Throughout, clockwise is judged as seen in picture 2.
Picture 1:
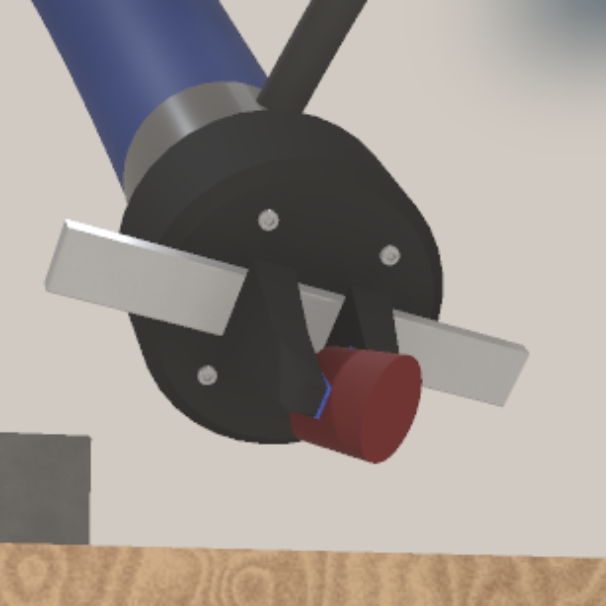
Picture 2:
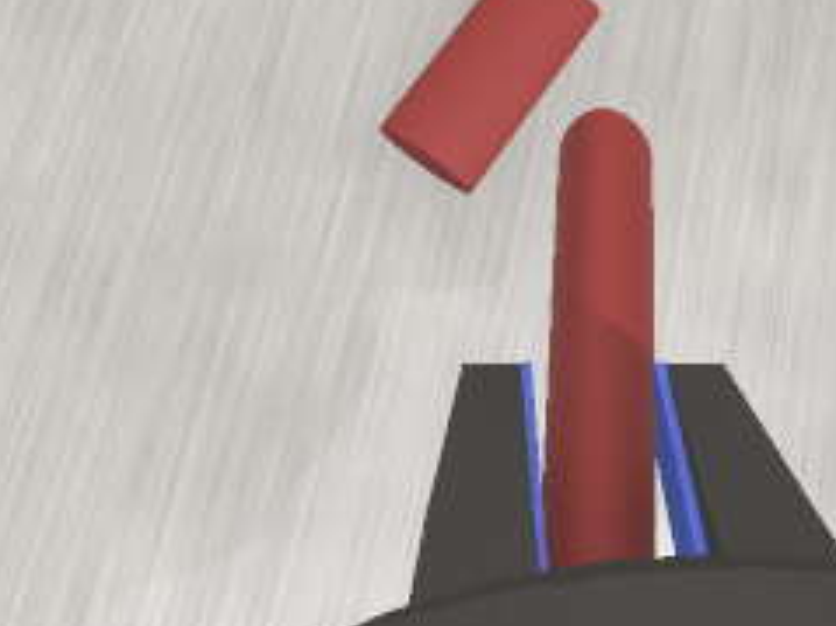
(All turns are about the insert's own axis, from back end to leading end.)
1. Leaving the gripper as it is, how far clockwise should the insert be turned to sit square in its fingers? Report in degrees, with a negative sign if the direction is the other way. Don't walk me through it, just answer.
+8
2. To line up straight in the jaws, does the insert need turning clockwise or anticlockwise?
clockwise
